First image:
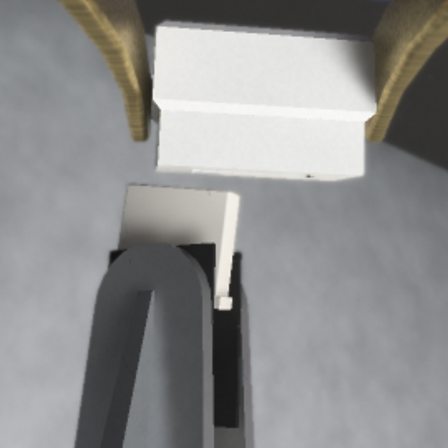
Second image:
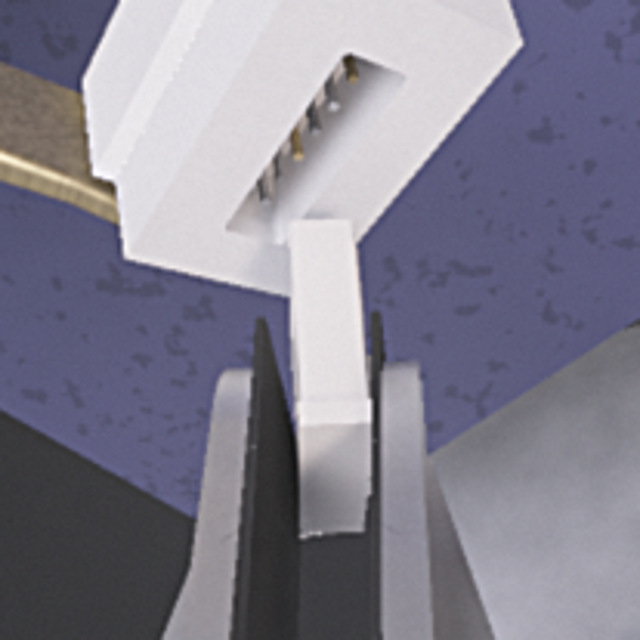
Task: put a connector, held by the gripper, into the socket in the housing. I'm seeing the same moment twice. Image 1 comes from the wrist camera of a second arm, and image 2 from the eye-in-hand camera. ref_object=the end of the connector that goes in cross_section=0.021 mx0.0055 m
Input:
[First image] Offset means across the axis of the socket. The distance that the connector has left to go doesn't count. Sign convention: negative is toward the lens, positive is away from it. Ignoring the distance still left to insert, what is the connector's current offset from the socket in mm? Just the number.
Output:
5.8
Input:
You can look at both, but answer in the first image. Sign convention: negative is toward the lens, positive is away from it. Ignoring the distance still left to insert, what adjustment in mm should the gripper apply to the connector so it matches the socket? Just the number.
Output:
-5.8
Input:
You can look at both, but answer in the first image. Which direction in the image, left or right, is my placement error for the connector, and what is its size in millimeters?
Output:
Left, 12.6 mm
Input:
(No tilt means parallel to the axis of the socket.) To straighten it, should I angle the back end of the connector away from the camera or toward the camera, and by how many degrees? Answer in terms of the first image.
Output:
Away from the camera, 4.4 degrees
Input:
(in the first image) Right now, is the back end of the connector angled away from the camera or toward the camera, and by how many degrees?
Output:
Toward the camera, 4.4 degrees
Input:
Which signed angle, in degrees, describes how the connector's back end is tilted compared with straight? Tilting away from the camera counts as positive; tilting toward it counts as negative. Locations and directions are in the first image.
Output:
-4.4°
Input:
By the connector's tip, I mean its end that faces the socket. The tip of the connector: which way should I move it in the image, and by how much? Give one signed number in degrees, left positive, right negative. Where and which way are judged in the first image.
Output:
4.6°
